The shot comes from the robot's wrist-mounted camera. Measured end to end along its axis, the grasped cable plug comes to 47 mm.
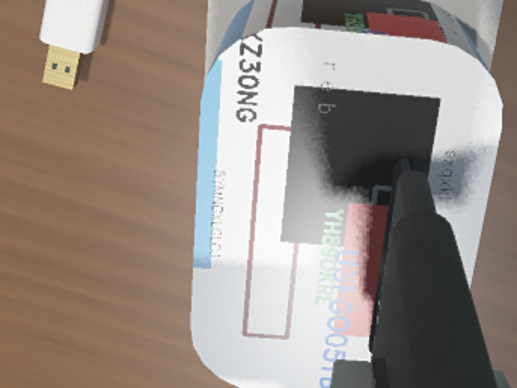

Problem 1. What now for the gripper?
It's lined up and straight, so slide it straight in.

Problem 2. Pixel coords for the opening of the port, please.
x=395, y=262

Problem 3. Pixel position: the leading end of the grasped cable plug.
x=397, y=274

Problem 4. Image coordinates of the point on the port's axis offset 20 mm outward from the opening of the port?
x=411, y=371

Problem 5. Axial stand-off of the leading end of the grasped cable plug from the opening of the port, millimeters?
2.6 mm

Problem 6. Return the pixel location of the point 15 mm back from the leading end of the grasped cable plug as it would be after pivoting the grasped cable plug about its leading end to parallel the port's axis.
x=409, y=356

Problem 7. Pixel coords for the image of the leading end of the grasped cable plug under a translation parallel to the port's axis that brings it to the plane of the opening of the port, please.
x=396, y=262

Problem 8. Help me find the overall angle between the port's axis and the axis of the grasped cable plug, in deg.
0.4°
